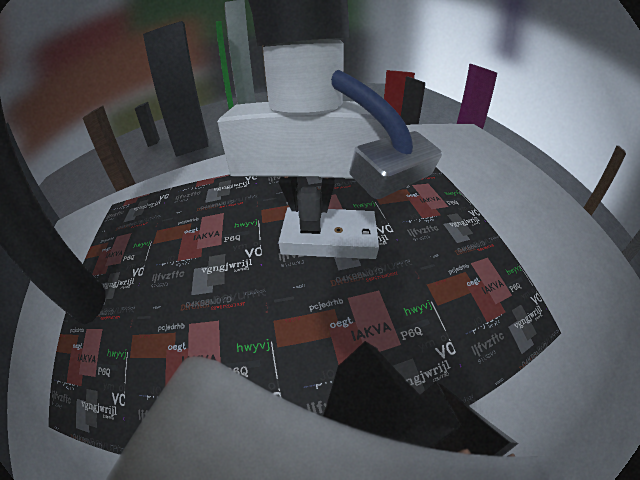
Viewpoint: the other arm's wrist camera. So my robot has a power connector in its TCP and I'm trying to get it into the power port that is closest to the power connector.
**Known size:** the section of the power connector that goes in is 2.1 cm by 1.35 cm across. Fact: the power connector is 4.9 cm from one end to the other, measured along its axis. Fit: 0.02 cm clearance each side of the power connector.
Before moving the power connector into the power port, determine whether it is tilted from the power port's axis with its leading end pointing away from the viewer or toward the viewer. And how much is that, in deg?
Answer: 0°
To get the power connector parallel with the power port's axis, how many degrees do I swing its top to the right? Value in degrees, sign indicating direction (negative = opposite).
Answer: 0
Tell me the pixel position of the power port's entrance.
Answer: (310, 228)
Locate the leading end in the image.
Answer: (310, 226)
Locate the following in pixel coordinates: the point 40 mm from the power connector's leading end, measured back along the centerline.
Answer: (309, 197)
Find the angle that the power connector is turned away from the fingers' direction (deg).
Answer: 0°
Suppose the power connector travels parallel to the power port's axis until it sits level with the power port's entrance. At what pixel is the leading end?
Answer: (310, 228)
